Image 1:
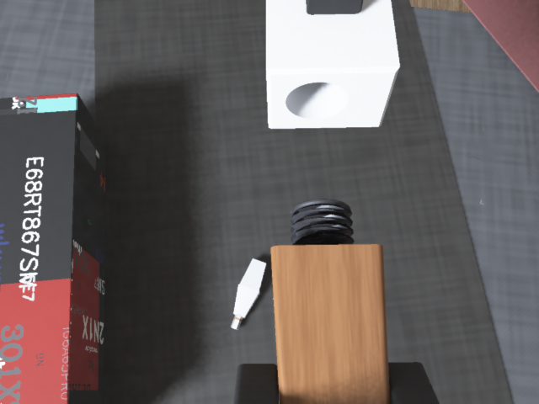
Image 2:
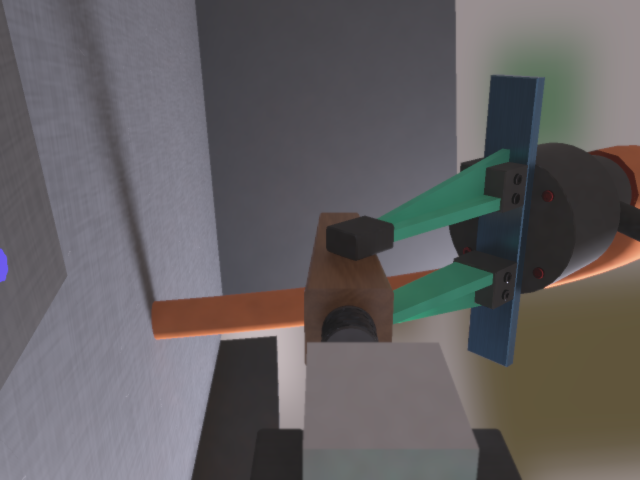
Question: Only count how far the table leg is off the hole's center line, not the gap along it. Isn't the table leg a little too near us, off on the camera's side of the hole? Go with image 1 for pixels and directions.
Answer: No

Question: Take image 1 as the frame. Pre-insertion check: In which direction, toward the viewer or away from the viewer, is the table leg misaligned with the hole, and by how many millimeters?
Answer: Away from the viewer, 3.5 mm
